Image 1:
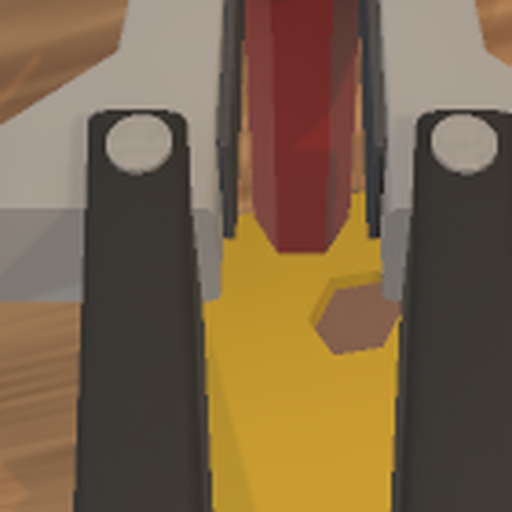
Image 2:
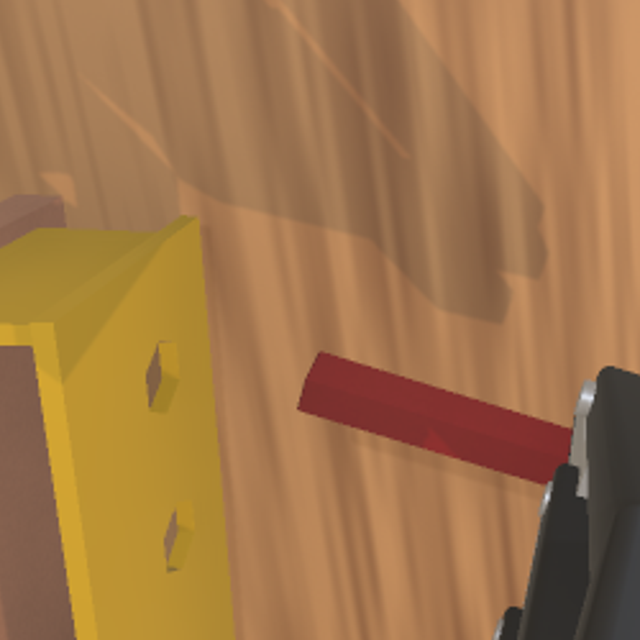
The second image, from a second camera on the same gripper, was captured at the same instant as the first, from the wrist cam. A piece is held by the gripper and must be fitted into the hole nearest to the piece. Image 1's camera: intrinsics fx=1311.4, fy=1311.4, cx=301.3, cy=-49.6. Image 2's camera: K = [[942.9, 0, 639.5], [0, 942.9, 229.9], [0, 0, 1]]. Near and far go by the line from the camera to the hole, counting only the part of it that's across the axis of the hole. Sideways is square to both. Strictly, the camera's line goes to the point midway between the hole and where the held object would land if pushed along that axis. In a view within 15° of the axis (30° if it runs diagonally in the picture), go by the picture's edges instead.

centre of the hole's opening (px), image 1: (356, 311)
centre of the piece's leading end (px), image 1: (301, 217)
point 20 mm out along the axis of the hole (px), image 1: (315, 224)
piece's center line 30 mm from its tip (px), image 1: (301, 54)
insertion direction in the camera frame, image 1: [0.27, 0.70, 0.66]
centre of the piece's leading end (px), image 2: (310, 381)
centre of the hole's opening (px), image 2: (163, 377)
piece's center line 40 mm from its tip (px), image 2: (549, 454)
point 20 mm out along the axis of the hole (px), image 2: (291, 381)
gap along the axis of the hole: 23.5 mm
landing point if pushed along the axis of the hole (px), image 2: (159, 376)
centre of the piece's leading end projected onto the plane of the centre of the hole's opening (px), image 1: (351, 321)
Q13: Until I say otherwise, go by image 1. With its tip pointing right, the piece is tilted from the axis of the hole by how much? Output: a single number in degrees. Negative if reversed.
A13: -14
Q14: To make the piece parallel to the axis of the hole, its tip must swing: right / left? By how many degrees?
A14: right, 14°
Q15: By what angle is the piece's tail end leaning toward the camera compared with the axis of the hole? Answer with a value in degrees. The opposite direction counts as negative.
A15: 8
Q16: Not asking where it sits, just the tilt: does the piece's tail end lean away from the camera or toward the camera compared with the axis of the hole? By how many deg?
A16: toward, 8°
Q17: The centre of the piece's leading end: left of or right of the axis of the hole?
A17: left
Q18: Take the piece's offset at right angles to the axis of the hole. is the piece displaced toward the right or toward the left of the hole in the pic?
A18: toward the left
